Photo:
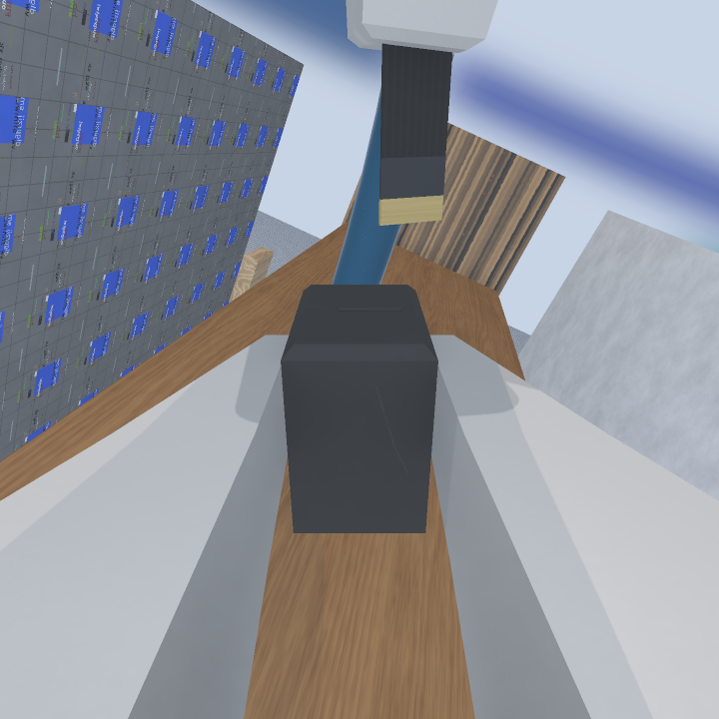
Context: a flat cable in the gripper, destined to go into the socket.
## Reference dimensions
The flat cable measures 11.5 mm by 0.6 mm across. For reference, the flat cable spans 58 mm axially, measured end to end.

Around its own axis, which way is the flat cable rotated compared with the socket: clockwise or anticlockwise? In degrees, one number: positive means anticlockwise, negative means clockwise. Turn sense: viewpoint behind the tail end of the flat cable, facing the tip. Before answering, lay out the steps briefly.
Across its tip, its midline runs from (379, 225) to (440, 219)
Matched to the socket, that would run from (375, 222) to (446, 222)
So it's rolled about 25° anticlockwise
Answer: 25
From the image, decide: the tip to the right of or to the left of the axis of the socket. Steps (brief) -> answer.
Tip at (411, 222), socket at (369, 309)
Gap along the axis ≈ 20.7 mm
Pushed straight in, it lands at (406, 338)
Its miss has a component of 36.8 px to the right
Scale that way ≈ 5.14 px/mm
Offset = 36.8 / 5.14 = 7.2 mm
Answer: Right
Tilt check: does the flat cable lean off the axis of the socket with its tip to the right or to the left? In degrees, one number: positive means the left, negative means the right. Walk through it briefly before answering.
Tip at (411, 222)
20 mm back along its center line: (416, 84)
If it were straight, that would be at (417, 83)
The difference has a component of 0.1 px to the left
At about 6.83 px/mm, that's 0.1 / 6.83 = 0.0 mm
Its tail end leans asin(0.0 / 20) = 0° that way
Answer: 0
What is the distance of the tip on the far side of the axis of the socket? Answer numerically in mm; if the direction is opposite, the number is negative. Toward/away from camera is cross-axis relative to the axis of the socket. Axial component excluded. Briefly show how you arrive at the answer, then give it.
Tip at (411, 222), socket at (369, 309)
Gap along the axis ≈ 20.7 mm
Pushed straight in, it lands at (406, 338)
Its miss has a component of 27.7 px nearer to the camera
Scale that way ≈ 1.88 px/mm
Offset = 27.7 / 1.88 = 14.7 mm
Answer: -14.7
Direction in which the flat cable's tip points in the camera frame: [0.00, 0.90, 0.43]
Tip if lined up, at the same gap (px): (370, 207)
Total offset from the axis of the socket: 16.4 mm
